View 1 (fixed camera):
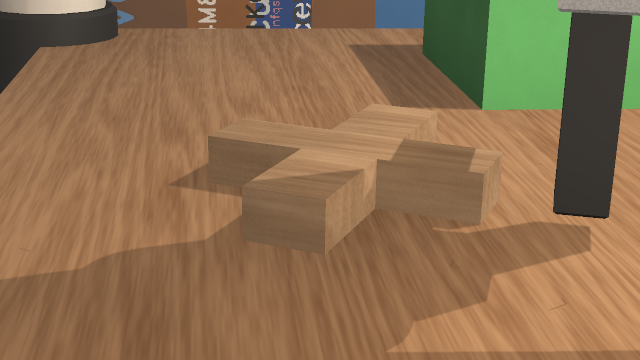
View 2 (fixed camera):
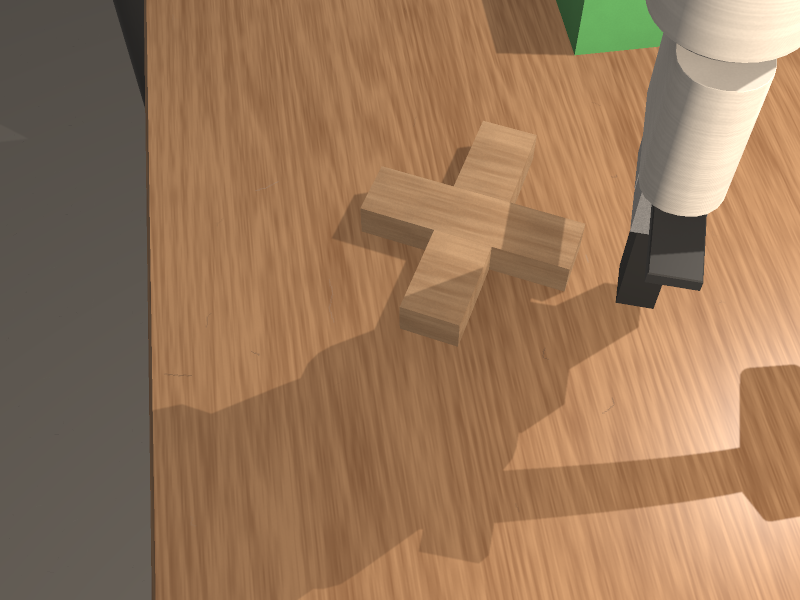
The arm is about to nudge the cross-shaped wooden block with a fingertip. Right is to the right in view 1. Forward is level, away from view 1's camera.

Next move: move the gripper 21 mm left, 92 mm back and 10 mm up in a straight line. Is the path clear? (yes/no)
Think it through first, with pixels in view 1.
Path of the gripper's tip: (580, 206) to (592, 295)
Height above the table: 9 mm to 19 mm
Nothing is in the way.
Answer: yes
